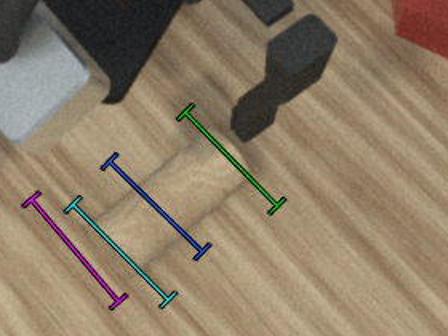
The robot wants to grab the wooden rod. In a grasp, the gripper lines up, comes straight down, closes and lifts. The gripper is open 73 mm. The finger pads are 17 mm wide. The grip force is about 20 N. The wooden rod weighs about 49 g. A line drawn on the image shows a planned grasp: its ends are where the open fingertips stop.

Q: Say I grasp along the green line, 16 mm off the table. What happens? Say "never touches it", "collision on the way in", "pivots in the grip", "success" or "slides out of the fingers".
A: success
